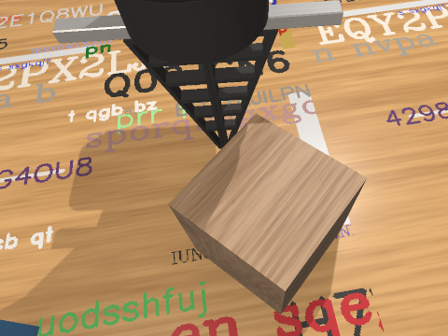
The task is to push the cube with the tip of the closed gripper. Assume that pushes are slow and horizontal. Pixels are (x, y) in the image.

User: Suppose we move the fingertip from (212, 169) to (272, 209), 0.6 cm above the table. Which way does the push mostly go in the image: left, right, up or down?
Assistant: right

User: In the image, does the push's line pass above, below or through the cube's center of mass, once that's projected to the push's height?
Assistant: Above it

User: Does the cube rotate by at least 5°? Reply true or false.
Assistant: true
